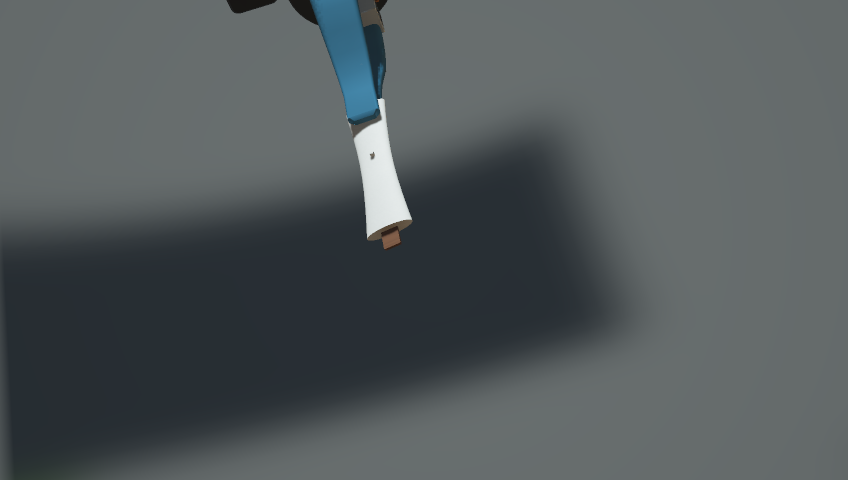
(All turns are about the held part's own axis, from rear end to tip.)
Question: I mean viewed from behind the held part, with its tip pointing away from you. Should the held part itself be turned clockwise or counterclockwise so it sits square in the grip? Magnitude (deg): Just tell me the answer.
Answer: Counterclockwise, 8°
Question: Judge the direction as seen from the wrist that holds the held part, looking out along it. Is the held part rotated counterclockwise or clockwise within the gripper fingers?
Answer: Clockwise
